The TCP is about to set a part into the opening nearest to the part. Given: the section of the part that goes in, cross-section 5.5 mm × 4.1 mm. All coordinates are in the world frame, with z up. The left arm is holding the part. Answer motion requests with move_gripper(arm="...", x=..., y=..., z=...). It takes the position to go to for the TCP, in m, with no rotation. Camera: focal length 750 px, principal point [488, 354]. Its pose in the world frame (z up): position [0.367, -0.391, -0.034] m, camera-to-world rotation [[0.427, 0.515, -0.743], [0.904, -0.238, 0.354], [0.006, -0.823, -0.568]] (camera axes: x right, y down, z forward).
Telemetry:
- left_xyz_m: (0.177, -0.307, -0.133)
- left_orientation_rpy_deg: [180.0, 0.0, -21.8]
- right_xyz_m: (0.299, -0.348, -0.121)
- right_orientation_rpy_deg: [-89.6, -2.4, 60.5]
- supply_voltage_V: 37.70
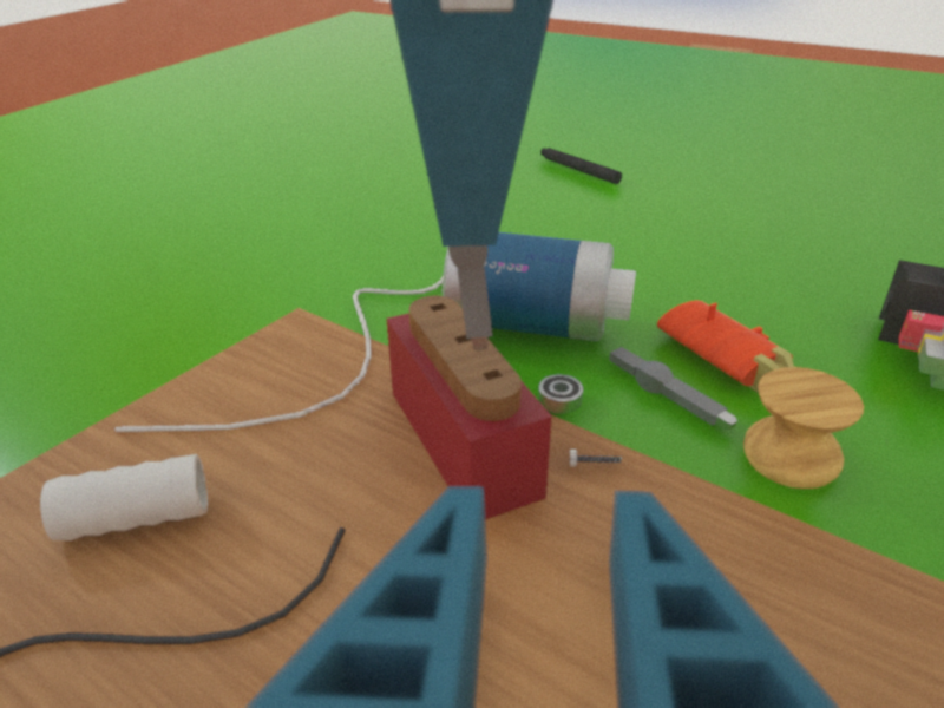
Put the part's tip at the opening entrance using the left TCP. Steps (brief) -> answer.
Now at (0.177, -0.307, -0.133)
Move by (-0.001, 0.005, -0.014)
x: 0.177 - 0.001 = 0.176
y: -0.307 + 0.005 = -0.302
z: -0.133 - 0.014 = -0.147
So: move_gripper(arm="left", x=0.176, y=-0.302, z=-0.147)
